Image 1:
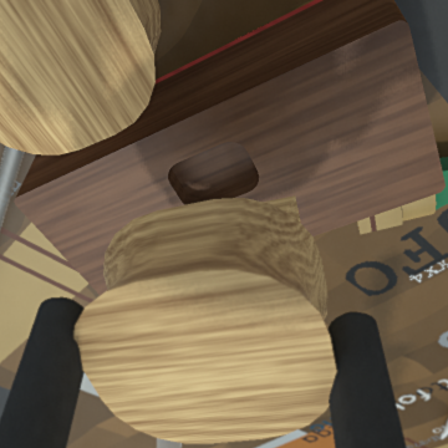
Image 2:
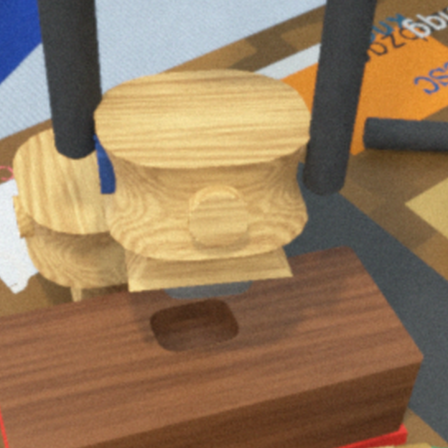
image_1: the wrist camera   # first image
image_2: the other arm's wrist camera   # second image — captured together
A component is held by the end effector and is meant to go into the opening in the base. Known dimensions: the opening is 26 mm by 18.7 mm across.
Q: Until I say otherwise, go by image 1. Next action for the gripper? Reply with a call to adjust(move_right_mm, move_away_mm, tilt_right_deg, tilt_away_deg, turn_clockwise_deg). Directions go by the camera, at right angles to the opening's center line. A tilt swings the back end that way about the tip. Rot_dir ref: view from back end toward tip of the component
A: adjust(-3.6, -3.6, 3, 6, -11)
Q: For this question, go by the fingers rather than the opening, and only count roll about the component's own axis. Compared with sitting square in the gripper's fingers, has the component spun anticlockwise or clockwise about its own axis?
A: anticlockwise
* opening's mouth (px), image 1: (213, 177)
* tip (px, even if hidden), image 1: (223, 236)
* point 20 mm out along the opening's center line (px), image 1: (211, 219)
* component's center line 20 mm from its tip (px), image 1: (217, 281)
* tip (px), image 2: (206, 278)
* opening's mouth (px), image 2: (194, 324)
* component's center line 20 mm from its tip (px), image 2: (205, 218)
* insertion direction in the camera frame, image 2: [-0.06, 0.66, 0.75]
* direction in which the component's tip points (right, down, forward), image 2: [-0.01, 0.73, 0.68]
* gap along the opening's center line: 23 mm
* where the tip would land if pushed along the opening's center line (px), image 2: (204, 334)
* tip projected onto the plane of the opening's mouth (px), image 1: (224, 188)
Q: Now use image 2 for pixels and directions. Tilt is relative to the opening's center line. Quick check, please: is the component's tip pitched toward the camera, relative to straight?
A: Yes
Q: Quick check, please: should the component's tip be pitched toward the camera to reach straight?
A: No
